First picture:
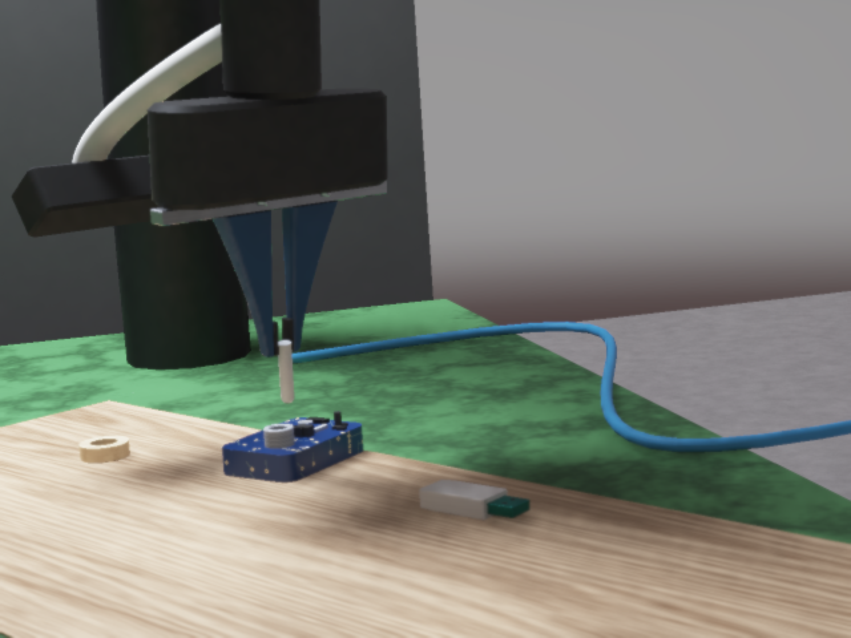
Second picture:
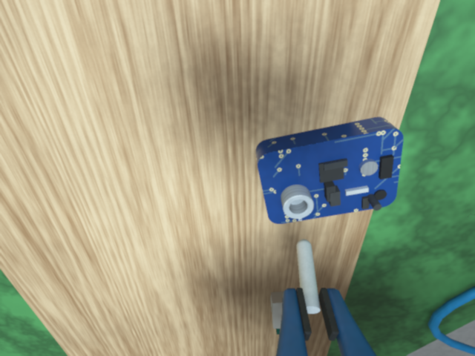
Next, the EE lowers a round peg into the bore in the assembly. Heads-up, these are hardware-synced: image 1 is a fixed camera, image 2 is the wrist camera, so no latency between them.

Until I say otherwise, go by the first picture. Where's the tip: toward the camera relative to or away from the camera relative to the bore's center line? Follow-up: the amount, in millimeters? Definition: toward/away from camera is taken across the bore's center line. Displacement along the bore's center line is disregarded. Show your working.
The first picture: tip at (288, 402), bore at (278, 427)
The second picture: tip at (303, 240), bore at (298, 207)
Let g be the gap along the axis, d the offset away from the first picture's camera, and s the offset to the right in the first picture
s ≈ 5.1 mm
In the first picture it looks 10.2 mm out along the axis: 0.97 g + 0.24 d = 10.2
In the second picture it looks -2.1 mm across the axis (right is positive): 0.85 d + 0.53 s = -2.1
Solving: g = 11.9 mm, d = -5.7 mm
So: toward, 5.7 mm
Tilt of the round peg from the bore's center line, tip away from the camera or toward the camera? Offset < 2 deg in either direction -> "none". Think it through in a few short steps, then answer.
If it were straight, the round peg would be seen about 77° from end-on
It's seen about 67° from end-on
Its rear end leans 77 - 67 = 10° toward the camera, so its tip points away from the camera
So: away
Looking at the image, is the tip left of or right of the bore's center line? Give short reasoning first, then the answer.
Tip at (288, 402), bore at (278, 427)
Gap along the axis ≈ 11.9 mm
Pushed straight in, it lands at (290, 429)
Its miss has a component of 11.7 px right
Scale that way ≈ 2.28 px/mm
Offset = 11.7 / 2.28 = 5.1 mm
So: right
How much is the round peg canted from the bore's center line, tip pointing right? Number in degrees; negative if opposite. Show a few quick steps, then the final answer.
Tip at (288, 402)
20 mm back along its center line: (285, 360)
If it were straight, that would be at (284, 358)
The difference has a component of 0.7 px right
At about 2.31 px/mm, that's 0.7 / 2.31 = 0.3 mm
Its rear end leans asin(0.3 / 20) = 1° that way, so its tip points left
So: -1
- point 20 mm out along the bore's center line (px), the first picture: (274, 383)
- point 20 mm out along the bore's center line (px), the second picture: (309, 242)
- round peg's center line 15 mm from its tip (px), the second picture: (307, 274)
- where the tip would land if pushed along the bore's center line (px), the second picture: (297, 220)
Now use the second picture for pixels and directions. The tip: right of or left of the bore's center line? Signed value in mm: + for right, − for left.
-2.0
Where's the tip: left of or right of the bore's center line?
left
